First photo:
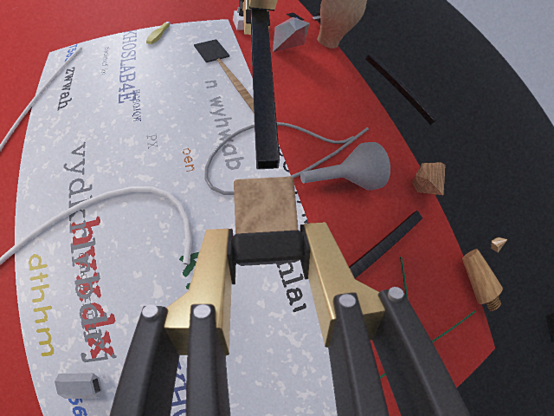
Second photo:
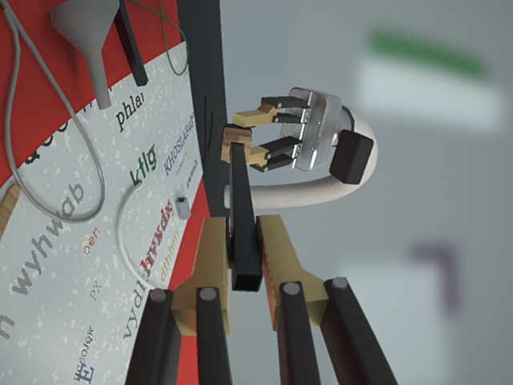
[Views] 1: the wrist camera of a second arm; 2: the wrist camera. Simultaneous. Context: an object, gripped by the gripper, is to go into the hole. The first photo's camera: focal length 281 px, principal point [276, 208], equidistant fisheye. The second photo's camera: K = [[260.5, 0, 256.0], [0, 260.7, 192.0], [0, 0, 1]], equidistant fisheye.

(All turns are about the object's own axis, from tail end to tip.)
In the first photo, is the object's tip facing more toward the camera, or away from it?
toward

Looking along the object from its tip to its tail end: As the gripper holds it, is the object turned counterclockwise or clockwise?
counterclockwise
